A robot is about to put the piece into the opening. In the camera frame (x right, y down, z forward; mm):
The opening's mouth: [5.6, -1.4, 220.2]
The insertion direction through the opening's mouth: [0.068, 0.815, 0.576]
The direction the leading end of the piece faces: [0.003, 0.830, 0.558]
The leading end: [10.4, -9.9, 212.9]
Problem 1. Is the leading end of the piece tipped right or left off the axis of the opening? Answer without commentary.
left

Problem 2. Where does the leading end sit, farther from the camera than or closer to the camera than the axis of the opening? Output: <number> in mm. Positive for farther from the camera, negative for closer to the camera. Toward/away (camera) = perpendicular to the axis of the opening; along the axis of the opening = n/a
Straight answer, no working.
-1

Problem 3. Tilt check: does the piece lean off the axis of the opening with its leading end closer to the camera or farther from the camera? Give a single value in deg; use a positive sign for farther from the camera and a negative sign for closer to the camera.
-1

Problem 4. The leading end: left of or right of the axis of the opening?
right
